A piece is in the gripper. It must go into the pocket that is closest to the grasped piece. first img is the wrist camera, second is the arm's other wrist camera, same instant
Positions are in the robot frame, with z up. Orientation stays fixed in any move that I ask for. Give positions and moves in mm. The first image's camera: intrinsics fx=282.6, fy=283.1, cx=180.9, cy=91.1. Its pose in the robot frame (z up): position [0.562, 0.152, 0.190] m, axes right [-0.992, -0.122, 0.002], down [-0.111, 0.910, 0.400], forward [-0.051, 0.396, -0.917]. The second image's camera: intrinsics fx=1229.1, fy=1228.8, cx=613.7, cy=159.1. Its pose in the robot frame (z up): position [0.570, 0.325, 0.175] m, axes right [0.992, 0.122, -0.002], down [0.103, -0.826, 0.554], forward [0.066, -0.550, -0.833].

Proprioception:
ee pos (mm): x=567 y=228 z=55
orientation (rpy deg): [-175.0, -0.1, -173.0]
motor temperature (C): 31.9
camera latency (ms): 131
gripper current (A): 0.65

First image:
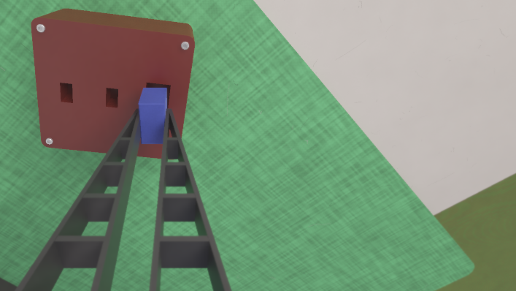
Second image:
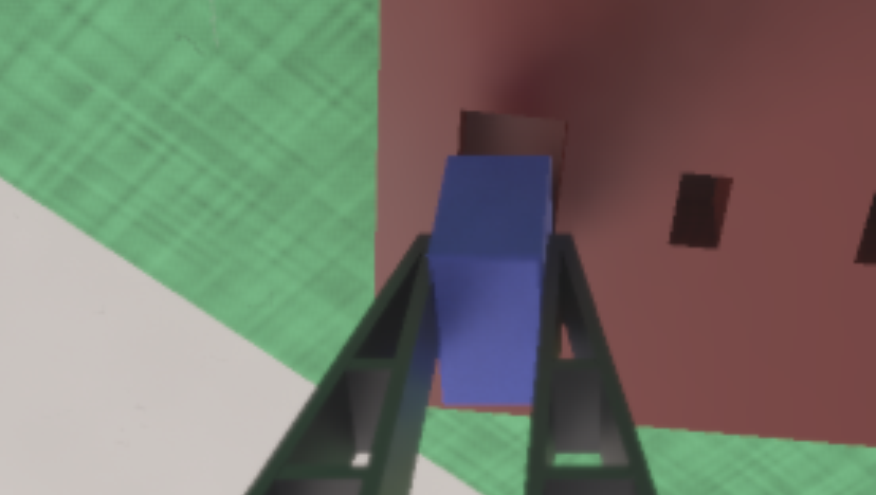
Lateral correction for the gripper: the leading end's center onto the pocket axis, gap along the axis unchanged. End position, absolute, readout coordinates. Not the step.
x=567 y=229 z=55
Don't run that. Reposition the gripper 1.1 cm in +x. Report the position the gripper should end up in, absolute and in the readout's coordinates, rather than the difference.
x=578 y=228 z=55
